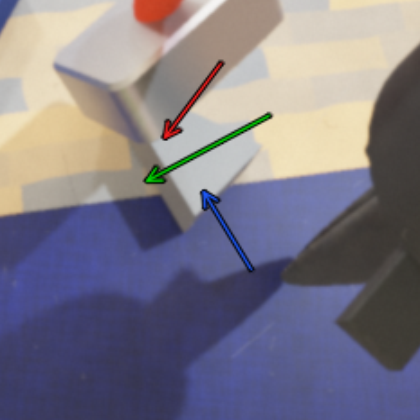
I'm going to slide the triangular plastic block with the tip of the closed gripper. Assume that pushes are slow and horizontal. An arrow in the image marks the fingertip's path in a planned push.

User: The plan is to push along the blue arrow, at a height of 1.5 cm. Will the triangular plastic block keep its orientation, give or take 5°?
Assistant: Yes
